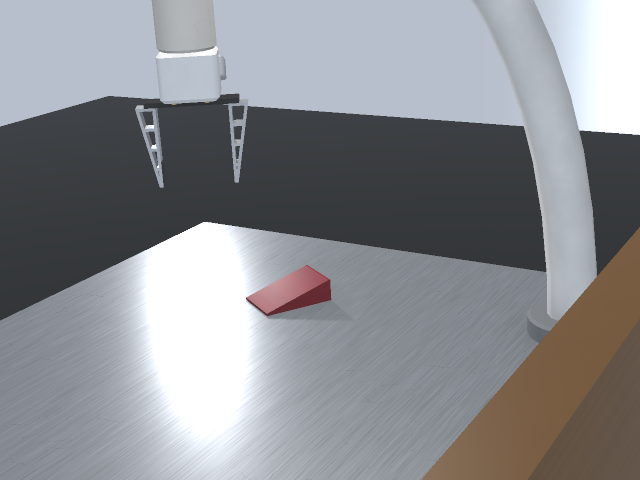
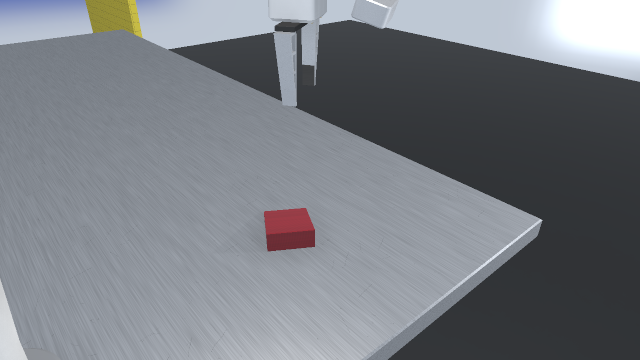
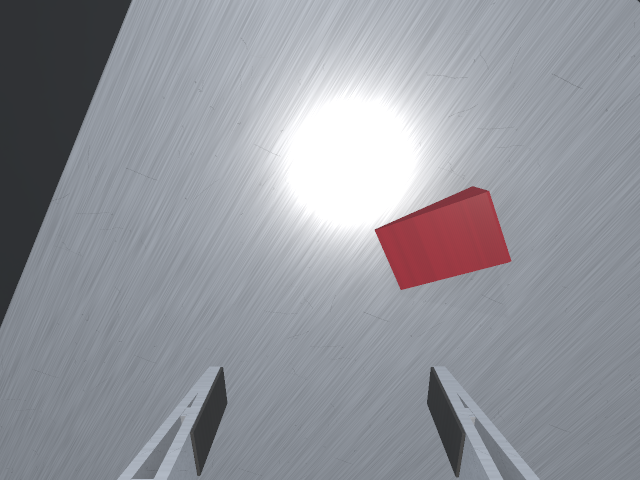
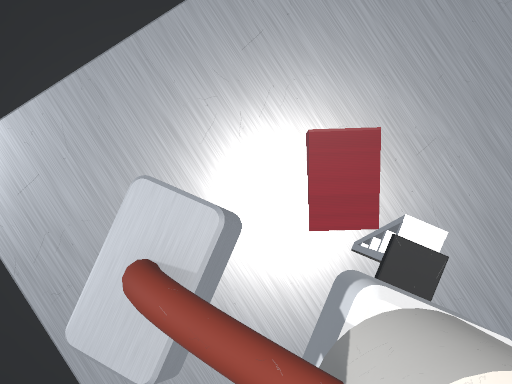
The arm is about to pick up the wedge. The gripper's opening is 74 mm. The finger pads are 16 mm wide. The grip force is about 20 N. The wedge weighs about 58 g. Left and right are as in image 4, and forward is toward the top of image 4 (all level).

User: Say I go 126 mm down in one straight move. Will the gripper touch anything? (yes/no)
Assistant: no
